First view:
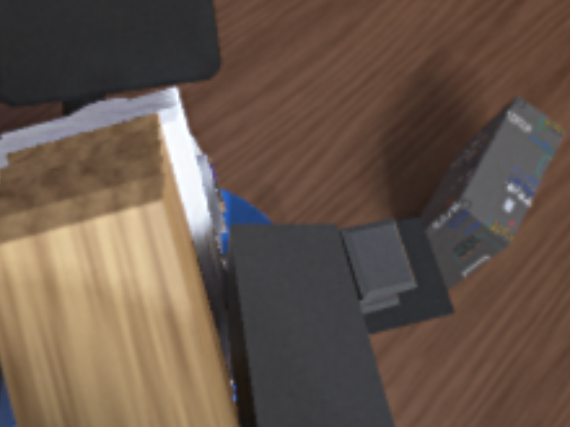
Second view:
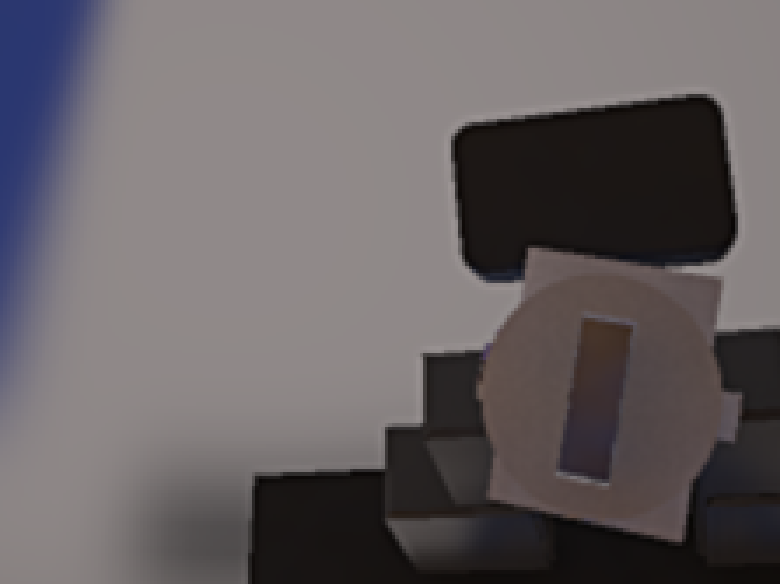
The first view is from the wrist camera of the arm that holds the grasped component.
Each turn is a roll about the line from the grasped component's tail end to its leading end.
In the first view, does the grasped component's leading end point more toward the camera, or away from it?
away
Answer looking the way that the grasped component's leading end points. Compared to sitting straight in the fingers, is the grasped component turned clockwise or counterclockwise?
counterclockwise
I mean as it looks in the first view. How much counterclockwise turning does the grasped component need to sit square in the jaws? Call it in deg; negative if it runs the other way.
-15
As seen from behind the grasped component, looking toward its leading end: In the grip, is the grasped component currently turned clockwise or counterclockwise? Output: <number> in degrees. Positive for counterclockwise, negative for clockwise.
15
